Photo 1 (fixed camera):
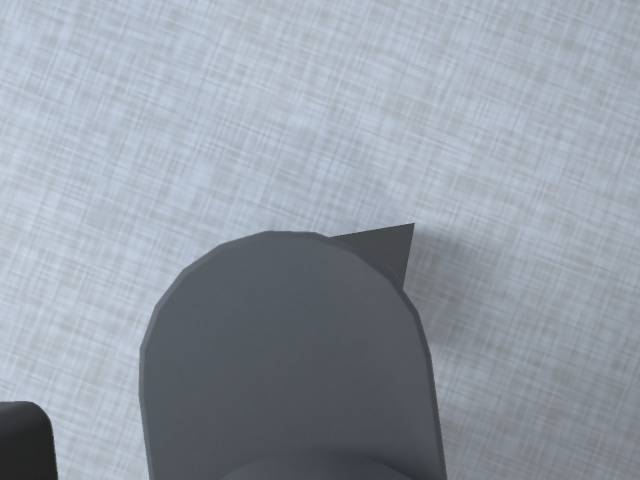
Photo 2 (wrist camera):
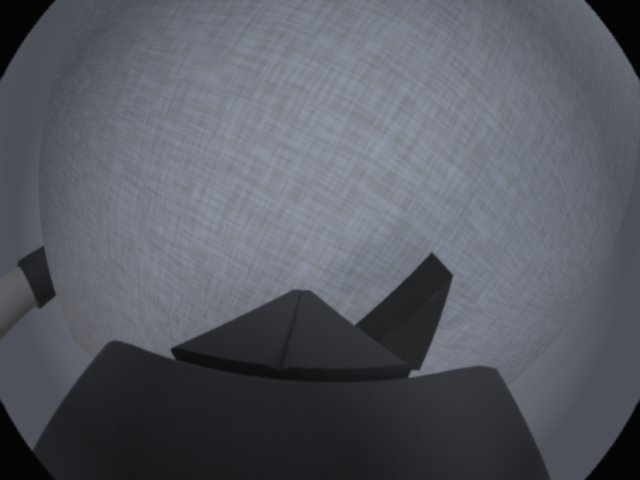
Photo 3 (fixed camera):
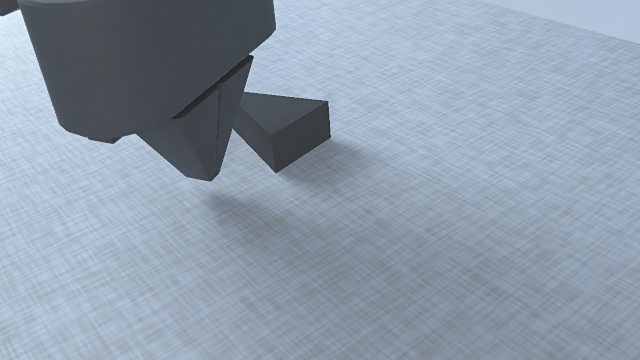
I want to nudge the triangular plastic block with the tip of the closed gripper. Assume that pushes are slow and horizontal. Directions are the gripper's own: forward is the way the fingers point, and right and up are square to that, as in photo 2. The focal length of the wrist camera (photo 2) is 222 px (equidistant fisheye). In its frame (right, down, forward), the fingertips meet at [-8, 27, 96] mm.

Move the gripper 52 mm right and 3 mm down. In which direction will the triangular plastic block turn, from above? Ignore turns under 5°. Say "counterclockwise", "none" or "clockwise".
clockwise
